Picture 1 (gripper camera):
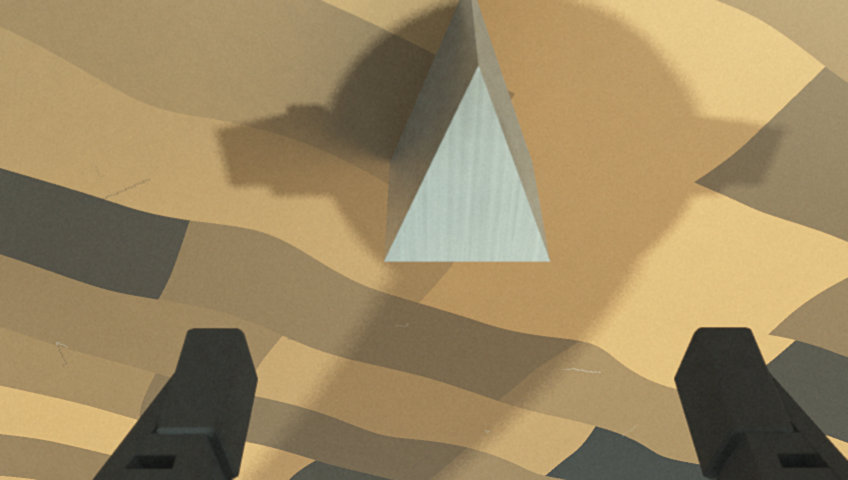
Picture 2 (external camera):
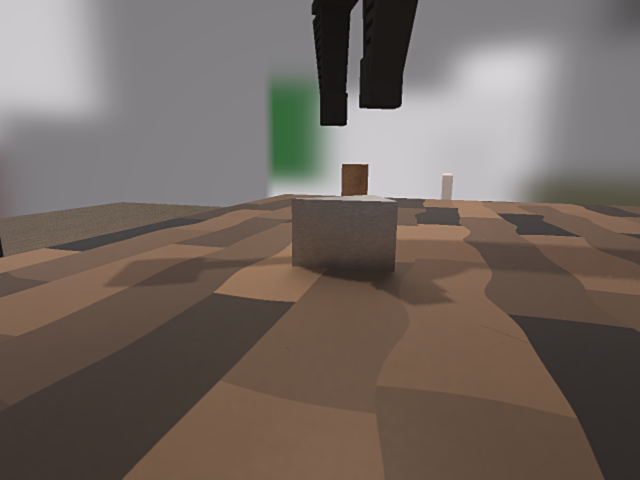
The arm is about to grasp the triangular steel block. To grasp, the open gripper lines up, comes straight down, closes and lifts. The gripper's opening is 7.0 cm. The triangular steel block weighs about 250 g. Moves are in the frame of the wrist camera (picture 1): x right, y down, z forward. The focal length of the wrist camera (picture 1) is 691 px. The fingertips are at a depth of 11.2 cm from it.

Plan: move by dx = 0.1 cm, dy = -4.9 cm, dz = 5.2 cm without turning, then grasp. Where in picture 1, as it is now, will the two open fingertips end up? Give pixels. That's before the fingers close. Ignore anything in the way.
[309, 114] and [603, 113]

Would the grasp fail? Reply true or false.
false

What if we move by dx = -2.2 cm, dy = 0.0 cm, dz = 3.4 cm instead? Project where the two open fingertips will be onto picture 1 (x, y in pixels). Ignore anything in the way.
[187, 327] and [516, 327]

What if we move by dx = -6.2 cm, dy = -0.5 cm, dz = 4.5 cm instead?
[27, 301] and [334, 300]
